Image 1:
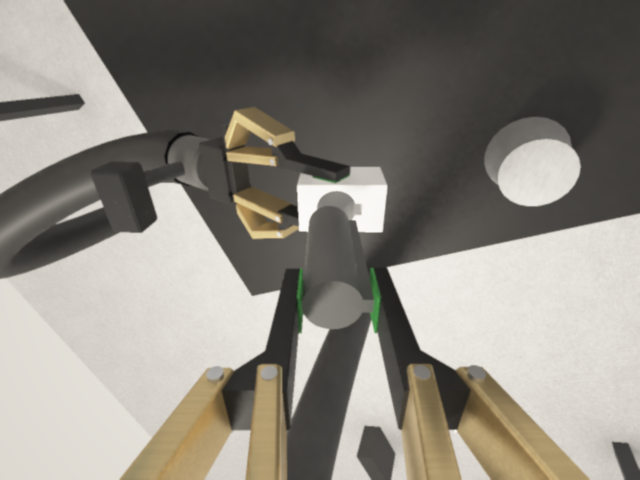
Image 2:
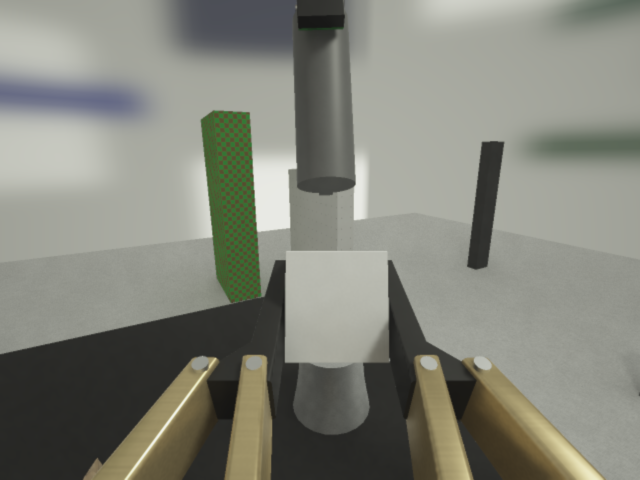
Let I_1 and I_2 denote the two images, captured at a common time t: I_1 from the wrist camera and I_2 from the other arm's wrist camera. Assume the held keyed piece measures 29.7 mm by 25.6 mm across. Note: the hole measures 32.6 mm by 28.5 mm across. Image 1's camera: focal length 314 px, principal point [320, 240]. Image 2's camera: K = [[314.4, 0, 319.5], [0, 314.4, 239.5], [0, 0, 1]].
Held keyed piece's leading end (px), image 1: [328, 224]
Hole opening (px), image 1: [336, 209]
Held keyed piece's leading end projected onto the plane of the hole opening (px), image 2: [326, 252]
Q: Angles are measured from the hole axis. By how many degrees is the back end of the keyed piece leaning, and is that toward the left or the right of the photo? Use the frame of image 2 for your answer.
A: 2°, toward the left.
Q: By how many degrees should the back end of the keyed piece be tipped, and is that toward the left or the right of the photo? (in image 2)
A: 2°, toward the right.
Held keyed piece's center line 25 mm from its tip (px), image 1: [329, 244]
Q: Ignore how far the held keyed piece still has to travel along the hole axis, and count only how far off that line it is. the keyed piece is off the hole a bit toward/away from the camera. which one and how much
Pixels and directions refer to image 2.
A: toward, 5 mm
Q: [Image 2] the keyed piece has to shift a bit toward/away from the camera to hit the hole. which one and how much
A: away, 5 mm
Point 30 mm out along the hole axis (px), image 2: [333, 186]
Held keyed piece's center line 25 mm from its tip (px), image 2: [324, 130]
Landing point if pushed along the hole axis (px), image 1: [329, 205]
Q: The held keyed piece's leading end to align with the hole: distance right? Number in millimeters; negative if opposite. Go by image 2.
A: 3
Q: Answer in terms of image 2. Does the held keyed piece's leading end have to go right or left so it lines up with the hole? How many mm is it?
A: 3 mm right
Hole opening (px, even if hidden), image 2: [333, 253]
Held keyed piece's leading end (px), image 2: [326, 185]
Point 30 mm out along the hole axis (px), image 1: [336, 230]
